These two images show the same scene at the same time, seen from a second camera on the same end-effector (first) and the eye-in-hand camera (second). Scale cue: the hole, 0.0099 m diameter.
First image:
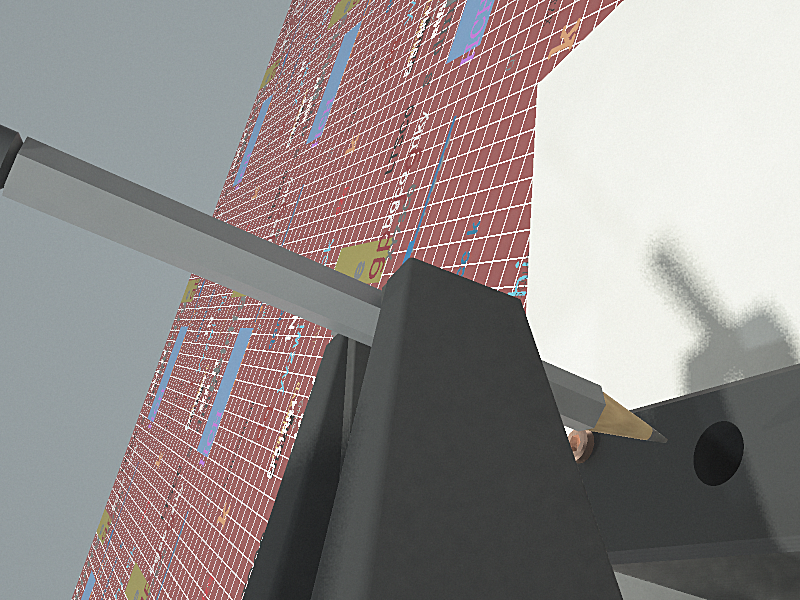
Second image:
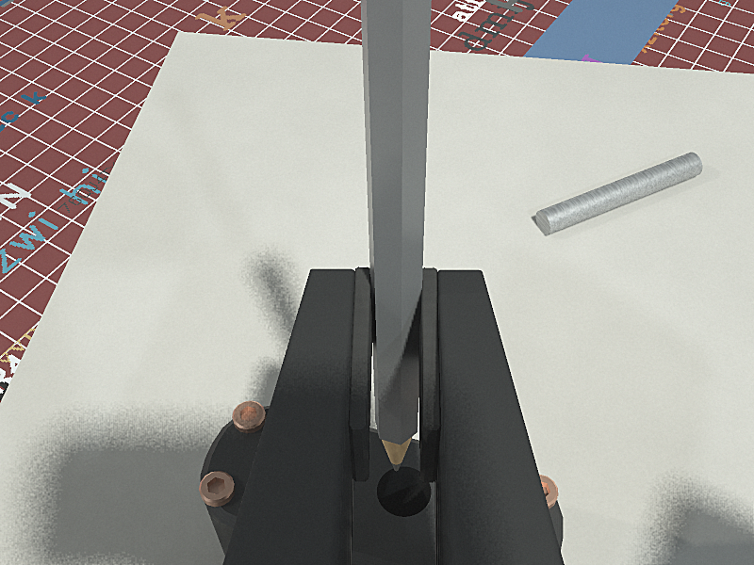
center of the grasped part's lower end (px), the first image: (665,440)
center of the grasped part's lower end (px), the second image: (396,469)
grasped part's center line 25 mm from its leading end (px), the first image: (525,381)
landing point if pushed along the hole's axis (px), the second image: (396,492)
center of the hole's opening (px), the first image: (717,453)
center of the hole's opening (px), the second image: (403,491)
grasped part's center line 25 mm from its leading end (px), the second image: (396,386)
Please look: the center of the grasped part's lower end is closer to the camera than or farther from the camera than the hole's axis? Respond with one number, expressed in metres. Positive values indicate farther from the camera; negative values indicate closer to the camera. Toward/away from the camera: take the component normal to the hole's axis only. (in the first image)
0.0009
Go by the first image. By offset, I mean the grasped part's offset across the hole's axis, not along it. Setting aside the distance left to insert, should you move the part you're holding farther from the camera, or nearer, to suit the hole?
Nearer
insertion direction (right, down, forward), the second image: [0.01, 0.63, 0.77]
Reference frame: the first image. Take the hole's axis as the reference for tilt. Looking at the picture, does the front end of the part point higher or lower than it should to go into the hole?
lower
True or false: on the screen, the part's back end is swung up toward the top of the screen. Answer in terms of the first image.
True
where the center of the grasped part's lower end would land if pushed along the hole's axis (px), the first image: (711,458)
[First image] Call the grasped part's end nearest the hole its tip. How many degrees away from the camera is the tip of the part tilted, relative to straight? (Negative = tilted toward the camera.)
-1.6°
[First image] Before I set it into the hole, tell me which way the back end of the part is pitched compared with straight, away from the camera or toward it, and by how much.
Away from the camera by 1.6°
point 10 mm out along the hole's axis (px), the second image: (404,465)
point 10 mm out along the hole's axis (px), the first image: (666,433)
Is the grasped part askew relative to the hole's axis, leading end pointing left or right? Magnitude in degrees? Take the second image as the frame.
0.2 degrees right
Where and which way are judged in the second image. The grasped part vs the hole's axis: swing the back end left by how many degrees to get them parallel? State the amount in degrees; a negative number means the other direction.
-0.2
